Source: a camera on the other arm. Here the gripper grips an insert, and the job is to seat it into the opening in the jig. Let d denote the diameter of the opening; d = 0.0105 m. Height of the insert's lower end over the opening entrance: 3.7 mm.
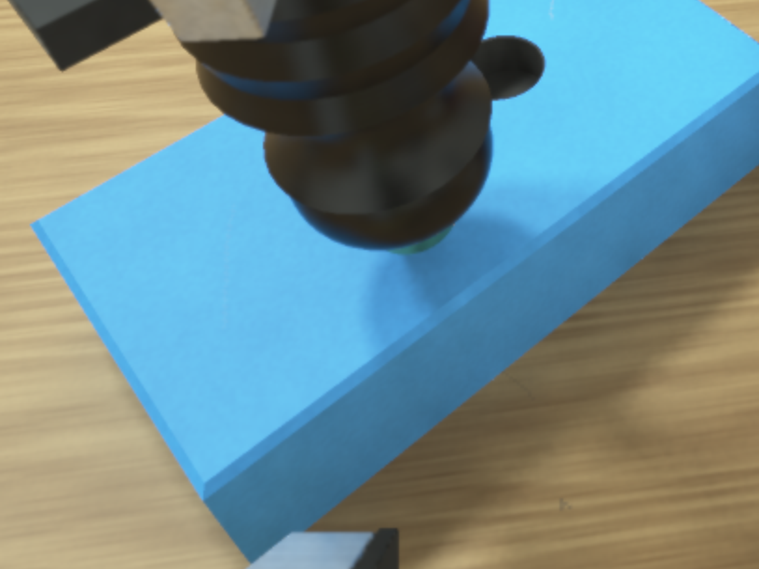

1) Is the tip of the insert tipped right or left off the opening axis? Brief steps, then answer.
Tip at [413, 217]
30 mm back along its center line: [341, 12]
If it were straight, that would be at [352, 12]
The difference has a component of 10.7 px left
At about 12.27 px/mm, that's 10.7 / 12.27 = 0.9 mm
Its tail end leans asin(0.9 / 30) = 2° that way, so its tip points right
So: Right
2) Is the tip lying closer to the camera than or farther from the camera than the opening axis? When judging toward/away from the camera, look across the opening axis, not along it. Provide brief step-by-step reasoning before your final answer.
Tip at [413, 217], opening at [500, 66]
Gap along the axis ≈ 3.7 mm
Pushed straight in, it lands at [419, 238]
Its miss has a component of 145.8 px closer to the camera
Scale that way ≈ 6.66 px/mm
Offset = 145.8 / 6.66 = 21.9 mm
So: Closer
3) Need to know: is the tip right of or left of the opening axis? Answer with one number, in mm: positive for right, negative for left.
-13.0
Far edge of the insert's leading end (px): [407, 184]
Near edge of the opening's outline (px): [509, 97]
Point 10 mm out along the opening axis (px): [490, 8]
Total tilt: 2 degrees
